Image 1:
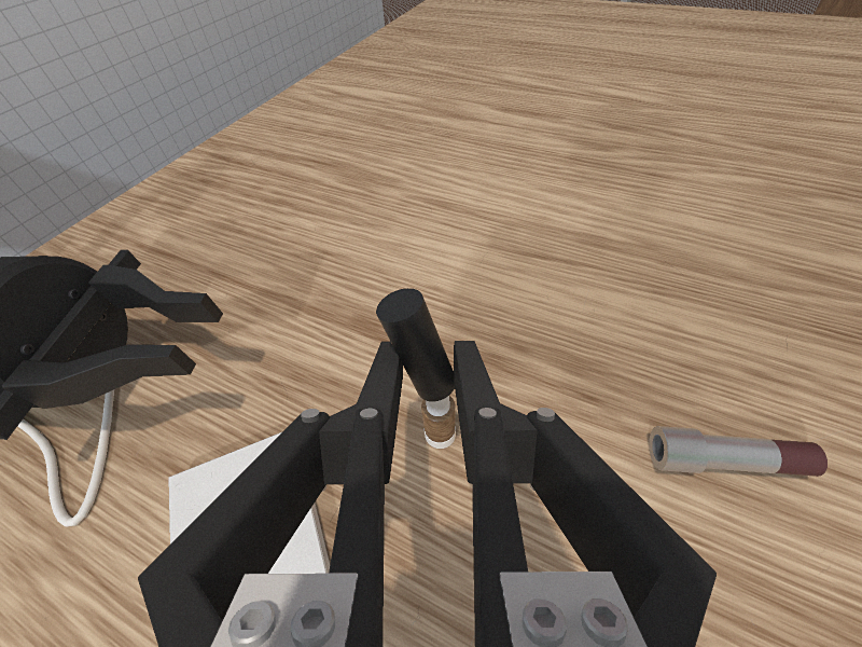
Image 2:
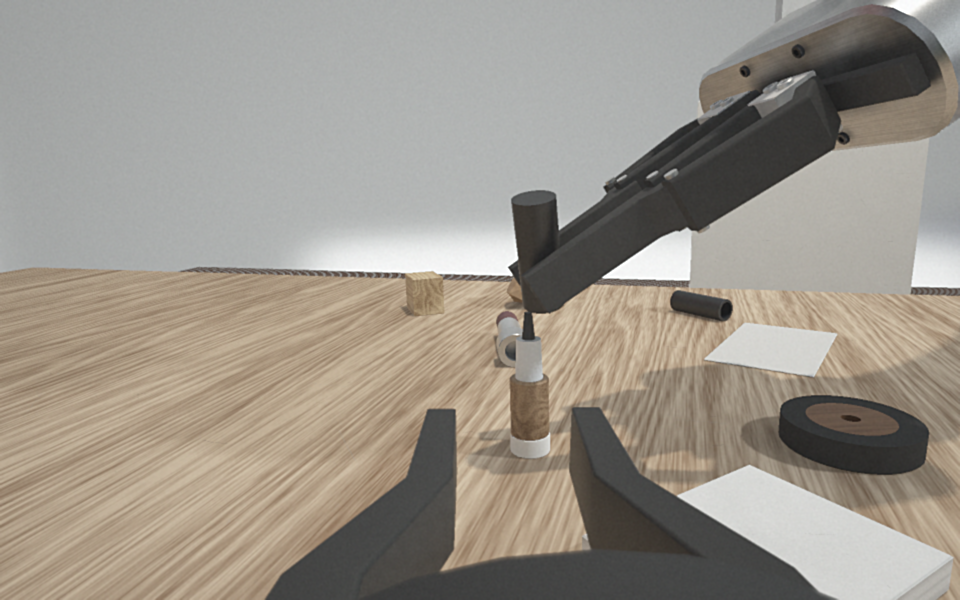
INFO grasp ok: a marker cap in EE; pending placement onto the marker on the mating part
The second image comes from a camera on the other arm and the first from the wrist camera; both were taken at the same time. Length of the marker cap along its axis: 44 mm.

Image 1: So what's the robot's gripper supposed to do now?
Tilt the marker cap's tail end 14° right and 9° to the near side, pivoting on its bottom. Move the marker cap 6.5 mm to the far side. Then guide it straight on.

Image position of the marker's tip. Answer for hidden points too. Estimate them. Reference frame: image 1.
(435, 375)

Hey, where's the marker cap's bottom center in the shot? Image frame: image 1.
(436, 384)

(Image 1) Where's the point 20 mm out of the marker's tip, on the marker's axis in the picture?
(433, 347)

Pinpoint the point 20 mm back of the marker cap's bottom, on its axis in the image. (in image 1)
(421, 352)

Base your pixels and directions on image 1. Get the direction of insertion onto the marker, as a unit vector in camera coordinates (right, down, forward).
[0.05, 0.63, 0.78]

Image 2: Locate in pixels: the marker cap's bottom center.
(543, 304)

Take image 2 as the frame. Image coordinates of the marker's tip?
(528, 312)

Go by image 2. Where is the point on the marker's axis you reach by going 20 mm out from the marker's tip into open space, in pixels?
(527, 262)

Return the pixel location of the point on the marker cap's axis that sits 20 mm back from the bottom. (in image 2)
(539, 258)

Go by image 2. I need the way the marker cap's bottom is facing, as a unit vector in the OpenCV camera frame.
[0.14, 0.88, 0.45]

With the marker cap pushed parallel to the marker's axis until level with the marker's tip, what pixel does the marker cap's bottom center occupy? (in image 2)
(543, 311)

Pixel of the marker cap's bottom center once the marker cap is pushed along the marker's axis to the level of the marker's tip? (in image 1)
(436, 388)
